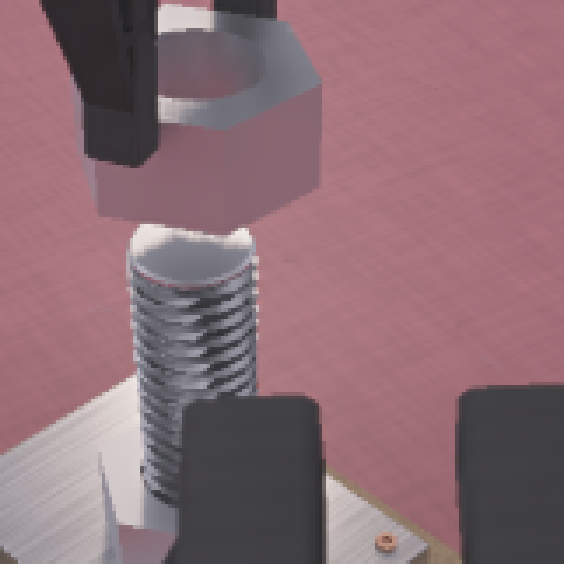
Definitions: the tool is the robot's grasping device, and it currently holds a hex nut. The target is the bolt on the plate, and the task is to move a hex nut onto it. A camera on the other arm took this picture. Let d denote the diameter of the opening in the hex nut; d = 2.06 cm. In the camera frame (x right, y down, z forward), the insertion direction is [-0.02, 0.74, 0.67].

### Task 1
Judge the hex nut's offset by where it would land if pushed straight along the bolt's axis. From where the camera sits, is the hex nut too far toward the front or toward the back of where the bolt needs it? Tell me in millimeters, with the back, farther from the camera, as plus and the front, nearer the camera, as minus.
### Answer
+1 mm

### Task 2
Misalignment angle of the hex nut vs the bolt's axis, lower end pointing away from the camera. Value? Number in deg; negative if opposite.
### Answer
-1

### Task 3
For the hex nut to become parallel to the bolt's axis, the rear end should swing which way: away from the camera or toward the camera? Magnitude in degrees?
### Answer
toward, 1°

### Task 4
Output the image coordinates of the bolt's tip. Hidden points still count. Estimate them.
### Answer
(191, 244)

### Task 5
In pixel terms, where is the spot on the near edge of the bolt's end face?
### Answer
(193, 280)

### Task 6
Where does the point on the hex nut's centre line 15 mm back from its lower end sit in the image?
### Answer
(194, 76)

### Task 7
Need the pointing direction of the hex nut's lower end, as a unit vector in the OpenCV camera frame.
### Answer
[-0.03, 0.76, 0.65]

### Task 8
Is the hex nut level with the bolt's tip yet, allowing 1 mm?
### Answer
no

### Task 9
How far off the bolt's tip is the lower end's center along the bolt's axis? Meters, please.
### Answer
0.012 m

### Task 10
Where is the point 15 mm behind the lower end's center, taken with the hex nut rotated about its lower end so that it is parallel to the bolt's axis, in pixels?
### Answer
(192, 77)

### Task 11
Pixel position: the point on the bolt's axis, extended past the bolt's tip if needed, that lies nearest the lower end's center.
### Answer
(188, 174)

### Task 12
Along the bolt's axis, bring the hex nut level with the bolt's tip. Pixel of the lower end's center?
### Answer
(199, 238)
